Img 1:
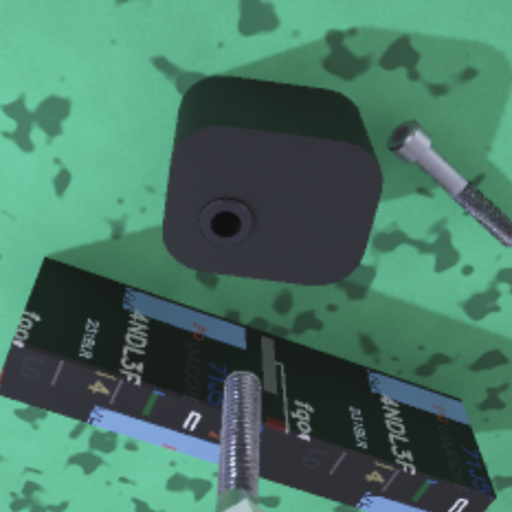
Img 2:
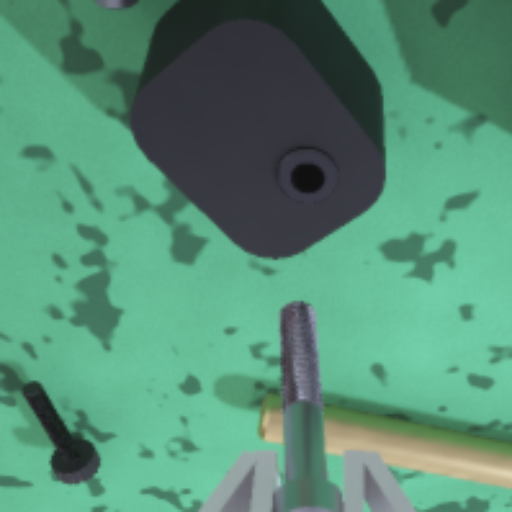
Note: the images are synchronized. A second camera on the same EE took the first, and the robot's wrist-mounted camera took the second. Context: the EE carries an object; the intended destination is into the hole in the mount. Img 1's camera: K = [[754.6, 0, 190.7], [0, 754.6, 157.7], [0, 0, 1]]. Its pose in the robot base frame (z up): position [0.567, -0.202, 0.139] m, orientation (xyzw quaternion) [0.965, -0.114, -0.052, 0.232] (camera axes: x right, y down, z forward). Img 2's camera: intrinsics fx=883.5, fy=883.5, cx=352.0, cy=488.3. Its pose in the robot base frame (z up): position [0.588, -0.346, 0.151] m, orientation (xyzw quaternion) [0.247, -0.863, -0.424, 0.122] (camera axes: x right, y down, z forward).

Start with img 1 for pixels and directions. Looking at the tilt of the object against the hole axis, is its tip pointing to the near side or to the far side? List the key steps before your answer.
Tip at (242, 383)
10 mm back along its center line: (239, 443)
If it were straight, that would be at (244, 440)
The difference has a component of 3.1 px to the far side
At about 5.71 px/mm, that's 3.1 / 5.71 = 0.5 mm
Its tail end leans asin(0.5 / 10) = 3° that way, so its tip points to the near side
Answer: near side

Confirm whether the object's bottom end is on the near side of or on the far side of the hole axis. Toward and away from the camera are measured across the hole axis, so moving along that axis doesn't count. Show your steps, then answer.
Img 1: tip at (242, 383), hole at (225, 224)
Img 2: tip at (297, 314), hole at (307, 178)
Let g be the gap along the axis, d the offset away from img 1's camera, and s the offset to the right in img 1
s ≈ 2.5 mm
In img 1 it looks 21.6 mm out along the axis: 0.53 g + 0.84 d - 0.01 s = 21.6
In img 2 it looks 17.0 mm out along the axis: 0.55 g - 0.65 d - 0.53 s = 17.0
Solving: g = 36.5 mm, d = 2.7 mm
Answer: far side

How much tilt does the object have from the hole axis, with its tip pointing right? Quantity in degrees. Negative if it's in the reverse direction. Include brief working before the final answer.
Tip at (242, 383)
10 mm back along its center line: (239, 443)
If it were straight, that would be at (244, 440)
The difference has a component of 4.1 px left
At about 7.99 px/mm, that's 4.1 / 7.99 = 0.5 mm
Its tail end leans asin(0.5 / 10) = 3° that way, so its tip points right
Answer: 3

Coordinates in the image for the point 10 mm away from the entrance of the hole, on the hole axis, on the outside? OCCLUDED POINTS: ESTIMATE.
(225, 256)

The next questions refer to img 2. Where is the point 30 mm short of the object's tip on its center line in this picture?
(307, 493)

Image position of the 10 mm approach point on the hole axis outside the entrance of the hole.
(305, 215)

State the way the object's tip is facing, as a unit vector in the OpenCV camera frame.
[-0.08, -0.79, 0.61]

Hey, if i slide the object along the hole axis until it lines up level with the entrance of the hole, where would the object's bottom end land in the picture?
(306, 158)

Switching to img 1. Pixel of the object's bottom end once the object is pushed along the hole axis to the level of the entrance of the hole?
(240, 236)

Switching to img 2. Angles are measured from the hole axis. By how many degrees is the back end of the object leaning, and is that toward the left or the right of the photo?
4°, toward the right.

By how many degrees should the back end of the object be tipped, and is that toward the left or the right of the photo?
4°, toward the left.
